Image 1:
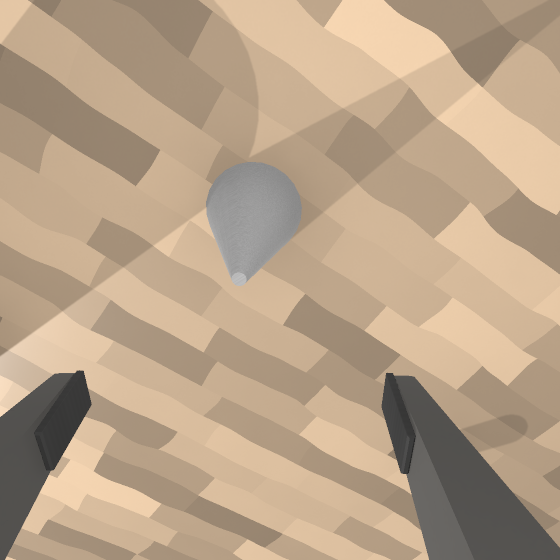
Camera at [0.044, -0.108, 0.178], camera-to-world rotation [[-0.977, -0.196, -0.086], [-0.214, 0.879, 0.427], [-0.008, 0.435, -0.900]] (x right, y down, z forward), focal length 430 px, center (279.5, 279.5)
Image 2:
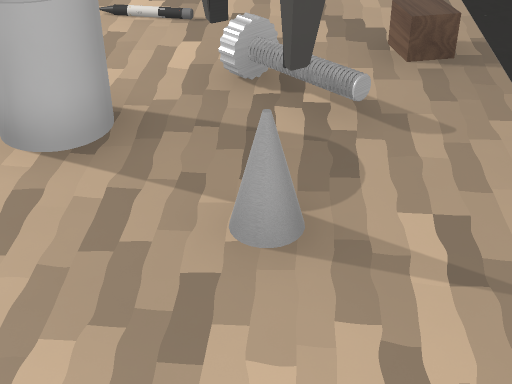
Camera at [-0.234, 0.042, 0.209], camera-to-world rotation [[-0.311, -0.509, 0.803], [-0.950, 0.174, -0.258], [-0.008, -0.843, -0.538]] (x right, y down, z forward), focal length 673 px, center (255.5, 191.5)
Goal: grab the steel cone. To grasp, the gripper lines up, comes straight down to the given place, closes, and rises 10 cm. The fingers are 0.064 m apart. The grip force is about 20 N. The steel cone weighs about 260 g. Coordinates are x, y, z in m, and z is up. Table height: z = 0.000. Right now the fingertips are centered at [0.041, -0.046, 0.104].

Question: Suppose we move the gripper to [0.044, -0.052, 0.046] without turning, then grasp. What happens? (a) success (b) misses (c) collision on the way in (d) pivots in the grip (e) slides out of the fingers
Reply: a

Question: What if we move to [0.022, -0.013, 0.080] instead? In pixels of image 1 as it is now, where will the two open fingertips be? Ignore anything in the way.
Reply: [181, 427] and [391, 428]

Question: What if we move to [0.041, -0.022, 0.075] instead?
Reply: [126, 382] and [338, 384]

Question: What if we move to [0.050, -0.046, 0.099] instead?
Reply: [57, 364] and [339, 366]
